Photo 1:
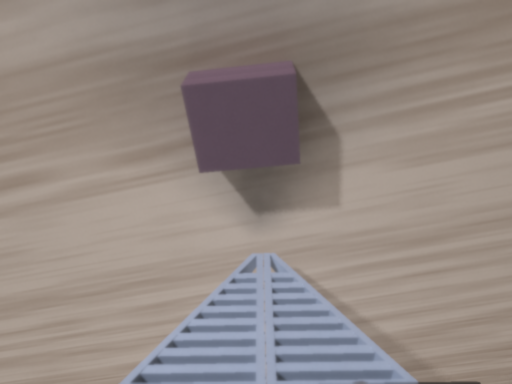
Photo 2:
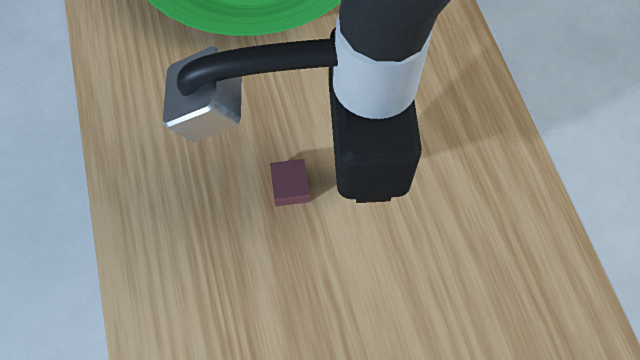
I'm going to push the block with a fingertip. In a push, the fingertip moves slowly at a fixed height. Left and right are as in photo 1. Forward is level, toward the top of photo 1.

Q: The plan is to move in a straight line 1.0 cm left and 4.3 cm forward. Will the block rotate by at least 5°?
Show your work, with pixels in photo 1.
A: The push goes from (263, 258) to (225, 136).
In photo 1, it goes mostly up.
The center of mass is at (244, 117).
The push's line passes left of the center of mass.
Pushing up, left of the center of mass, turns it clockwise.
Answer: Yes

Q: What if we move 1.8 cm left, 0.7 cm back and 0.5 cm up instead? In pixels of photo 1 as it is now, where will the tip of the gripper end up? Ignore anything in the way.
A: (207, 286)

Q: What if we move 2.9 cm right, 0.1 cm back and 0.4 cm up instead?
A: (354, 269)

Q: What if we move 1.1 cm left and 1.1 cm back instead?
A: (229, 281)
